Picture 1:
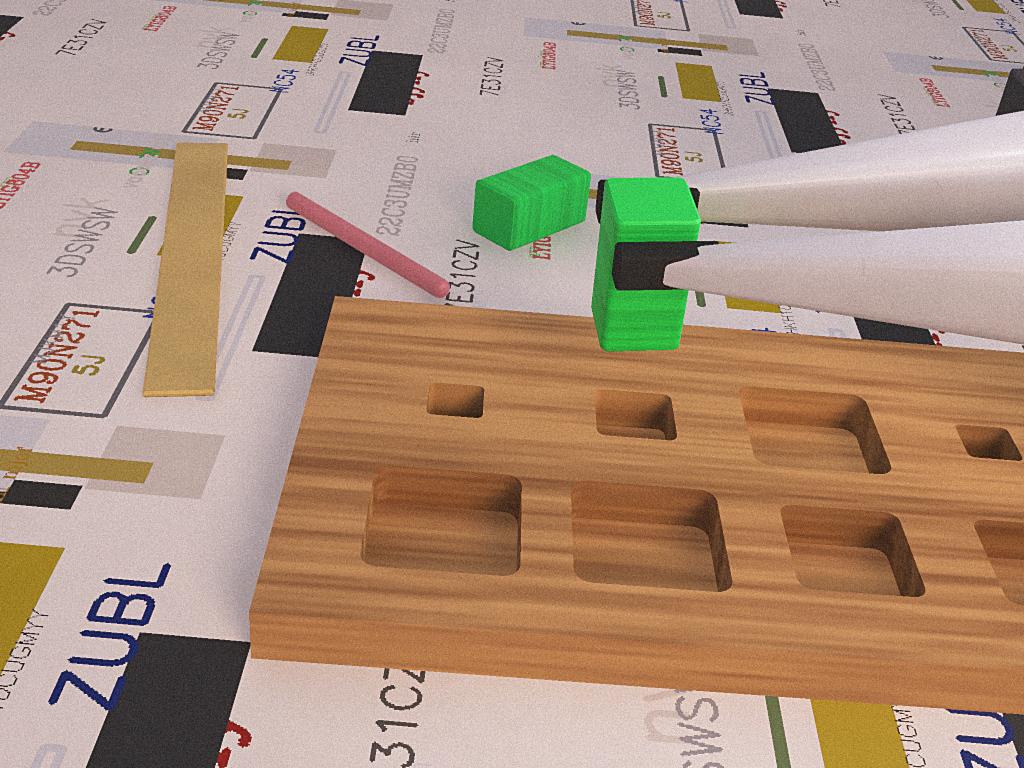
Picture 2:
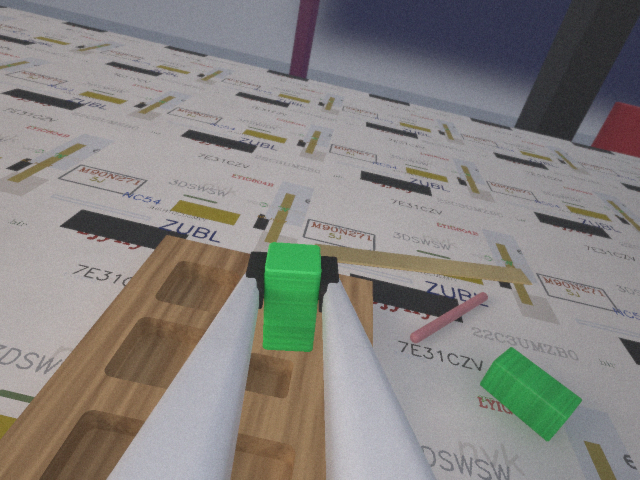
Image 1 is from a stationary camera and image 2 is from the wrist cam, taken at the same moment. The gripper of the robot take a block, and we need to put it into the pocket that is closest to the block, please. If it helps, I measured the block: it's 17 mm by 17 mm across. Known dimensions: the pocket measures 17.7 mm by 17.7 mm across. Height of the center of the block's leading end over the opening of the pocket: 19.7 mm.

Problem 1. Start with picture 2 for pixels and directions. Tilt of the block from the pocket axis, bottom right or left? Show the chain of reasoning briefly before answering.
Bottom at [288, 334]
30 mm back along its center line: [293, 263]
If it were straight, that would be at [303, 267]
The difference has a component of 10.6 px left
At about 3.16 px/mm, that's 10.6 / 3.16 = 3.4 mm
Its rear end leans asin(3.4 / 30) = 7° that way, so its bottom points right
So: right
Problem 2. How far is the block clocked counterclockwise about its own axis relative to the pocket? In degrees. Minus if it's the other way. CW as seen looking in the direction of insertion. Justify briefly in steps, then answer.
Across its bottom, its midline runs from [266, 333] to [311, 335]
Matched to the pocket, that would run from [266, 331] to [311, 337]
So it's rolled about 7° counterclockwise
So: 7
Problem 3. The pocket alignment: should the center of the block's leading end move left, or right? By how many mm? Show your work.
Bottom at [288, 334], pocket at [267, 374]
Gap along the axis ≈ 19.7 mm
Pushed straight in, it lands at [280, 371]
Its miss has a component of 11.9 px right
Scale that way ≈ 2.67 px/mm
Offset = 11.9 / 2.67 = 4.5 mm
So: 4.5 mm left
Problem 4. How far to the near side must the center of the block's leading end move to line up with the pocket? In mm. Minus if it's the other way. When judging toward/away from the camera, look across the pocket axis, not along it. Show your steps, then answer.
Picture 2: bottom at [288, 334], pocket at [267, 374]
Picture 1: bottom at [634, 327], pocket at [634, 414]
Let g be the gap along the axis, d the offset away from picture 2's camera, and s the offset to the right in picture 2
s ≈ 4.5 mm
In picture 2 it looks 14.4 mm out along the axis: 0.63 g + 0.77 d - 0.02 s = 14.4
In picture 1 it looks 18.4 mm out along the axis: 0.82 g - 0.11 d + 0.56 s = 18.4
Solving: g = 19.7 mm, d = 2.7 mm
So: 2.7
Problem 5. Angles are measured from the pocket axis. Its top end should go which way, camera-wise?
Toward the camera.
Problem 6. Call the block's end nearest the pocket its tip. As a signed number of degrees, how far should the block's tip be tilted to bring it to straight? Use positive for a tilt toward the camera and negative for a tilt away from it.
-2°
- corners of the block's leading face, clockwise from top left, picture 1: [592, 306], [663, 304], [677, 350], [603, 351]
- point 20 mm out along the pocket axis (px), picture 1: [648, 338]
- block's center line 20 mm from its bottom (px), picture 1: [644, 251]
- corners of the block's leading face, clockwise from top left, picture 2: [268, 318], [311, 320], [311, 352], [263, 349]
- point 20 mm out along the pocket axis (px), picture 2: [275, 336]
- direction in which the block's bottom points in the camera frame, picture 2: [-0.09, 0.86, 0.50]
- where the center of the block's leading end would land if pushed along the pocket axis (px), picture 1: [621, 401]
